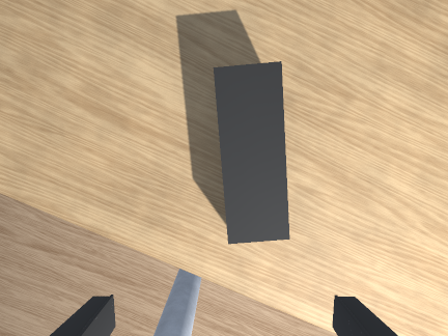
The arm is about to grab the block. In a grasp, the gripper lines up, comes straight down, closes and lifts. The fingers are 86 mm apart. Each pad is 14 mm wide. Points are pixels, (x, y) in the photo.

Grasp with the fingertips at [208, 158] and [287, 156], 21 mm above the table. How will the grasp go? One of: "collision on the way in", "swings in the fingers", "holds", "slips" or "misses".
holds
